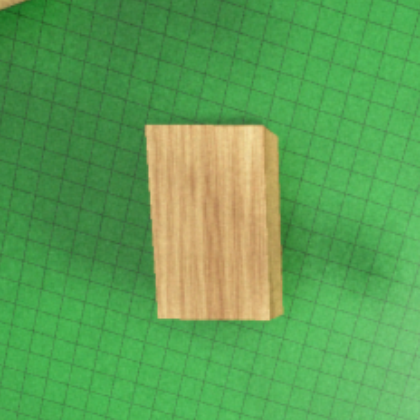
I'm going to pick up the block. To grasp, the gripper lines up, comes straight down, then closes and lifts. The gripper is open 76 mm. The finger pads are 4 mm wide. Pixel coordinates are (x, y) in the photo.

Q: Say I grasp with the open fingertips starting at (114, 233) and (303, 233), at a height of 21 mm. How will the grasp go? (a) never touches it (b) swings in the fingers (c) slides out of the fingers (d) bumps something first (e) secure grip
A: e
